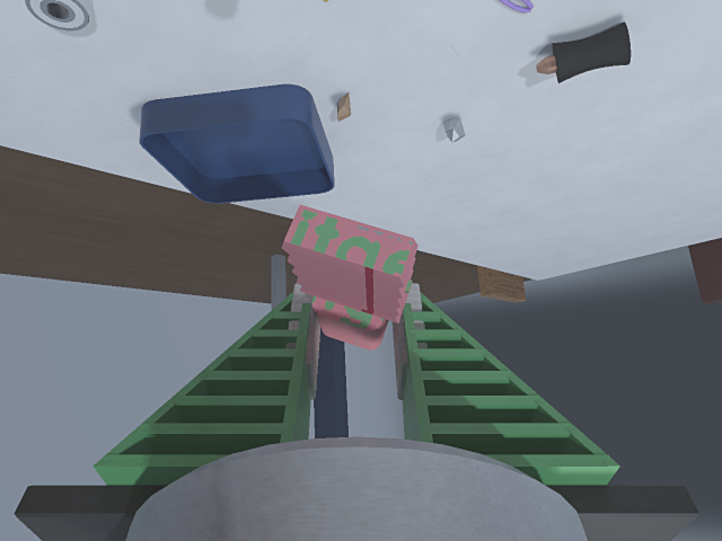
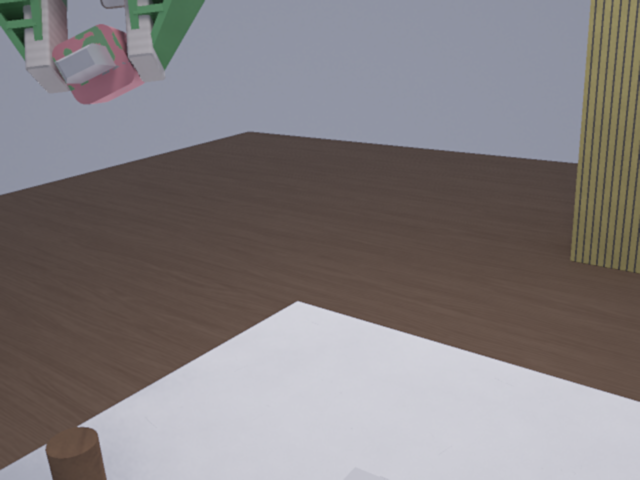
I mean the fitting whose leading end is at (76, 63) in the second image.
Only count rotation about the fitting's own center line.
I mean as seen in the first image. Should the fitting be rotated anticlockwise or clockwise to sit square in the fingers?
Anticlockwise

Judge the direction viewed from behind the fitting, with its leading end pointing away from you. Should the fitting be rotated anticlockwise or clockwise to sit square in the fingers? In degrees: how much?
Anticlockwise, 19.2°

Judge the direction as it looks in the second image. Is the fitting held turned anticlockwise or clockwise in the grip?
Anticlockwise
